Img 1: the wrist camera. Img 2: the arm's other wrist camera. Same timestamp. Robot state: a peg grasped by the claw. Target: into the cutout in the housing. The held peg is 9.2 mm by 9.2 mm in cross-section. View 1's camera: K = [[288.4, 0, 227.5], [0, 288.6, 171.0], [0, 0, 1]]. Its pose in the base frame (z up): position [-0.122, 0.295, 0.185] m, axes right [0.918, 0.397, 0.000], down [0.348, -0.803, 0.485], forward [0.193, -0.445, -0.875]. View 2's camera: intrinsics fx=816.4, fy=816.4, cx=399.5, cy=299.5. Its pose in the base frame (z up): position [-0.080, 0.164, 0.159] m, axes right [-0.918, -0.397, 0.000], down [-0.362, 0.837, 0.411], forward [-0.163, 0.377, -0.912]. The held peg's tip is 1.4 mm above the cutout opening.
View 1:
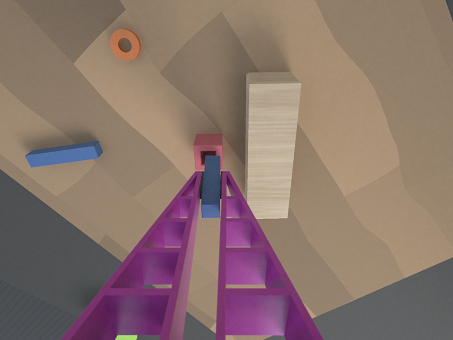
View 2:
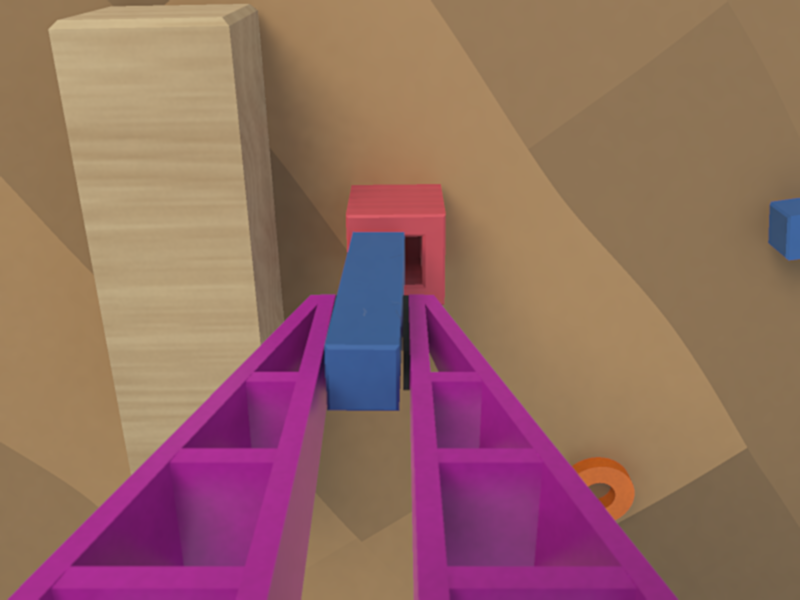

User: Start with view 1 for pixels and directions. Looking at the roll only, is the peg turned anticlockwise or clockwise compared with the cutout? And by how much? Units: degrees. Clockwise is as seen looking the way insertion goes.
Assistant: 1 deg clockwise
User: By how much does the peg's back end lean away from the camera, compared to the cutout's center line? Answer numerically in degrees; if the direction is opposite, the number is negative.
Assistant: 3
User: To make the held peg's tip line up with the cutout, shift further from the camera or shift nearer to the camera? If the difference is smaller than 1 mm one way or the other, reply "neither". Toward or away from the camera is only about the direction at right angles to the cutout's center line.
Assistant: nearer
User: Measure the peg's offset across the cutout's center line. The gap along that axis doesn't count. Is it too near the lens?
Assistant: No
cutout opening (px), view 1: (208, 158)
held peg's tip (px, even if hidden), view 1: (213, 161)
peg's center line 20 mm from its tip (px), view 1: (212, 178)
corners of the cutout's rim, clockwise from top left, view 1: (200, 151), (215, 151), (216, 164), (201, 164)
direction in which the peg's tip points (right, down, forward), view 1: [-0.02, -0.53, 0.85]
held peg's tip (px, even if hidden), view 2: (379, 255)
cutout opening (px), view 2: (396, 262)
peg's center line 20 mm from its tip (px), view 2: (373, 295)
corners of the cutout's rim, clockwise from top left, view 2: (369, 237), (422, 237), (422, 285), (370, 286)
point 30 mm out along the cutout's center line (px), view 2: (395, 335)
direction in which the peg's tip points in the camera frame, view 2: [0.02, -0.37, 0.93]
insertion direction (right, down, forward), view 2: [0.00, -0.41, 0.91]
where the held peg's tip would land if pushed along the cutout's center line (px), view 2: (379, 253)
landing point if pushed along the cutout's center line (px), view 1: (213, 160)
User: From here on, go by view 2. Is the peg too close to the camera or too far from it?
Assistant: Too close
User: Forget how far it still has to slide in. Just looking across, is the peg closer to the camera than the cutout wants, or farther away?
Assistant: closer
